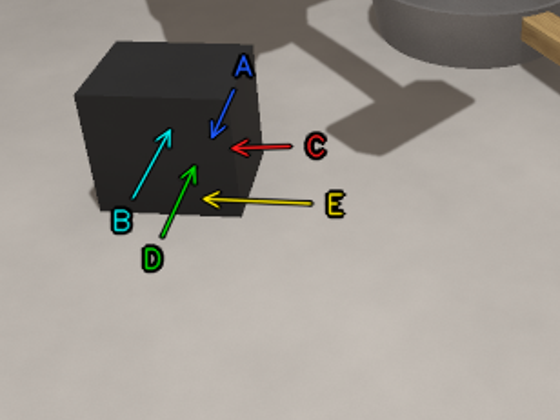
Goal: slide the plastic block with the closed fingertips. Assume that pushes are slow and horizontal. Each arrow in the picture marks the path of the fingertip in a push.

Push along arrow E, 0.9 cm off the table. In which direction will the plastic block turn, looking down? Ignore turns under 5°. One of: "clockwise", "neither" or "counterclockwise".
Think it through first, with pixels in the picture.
The push goes from (310, 203) to (204, 198).
In the picture, it goes mostly left.
The center of mass is at (177, 127). Projected to the push's height, it's at (183, 167).
The push's line passes below the center of mass.
Pushing left, below the center of mass, turns it clockwise.
Answer: clockwise
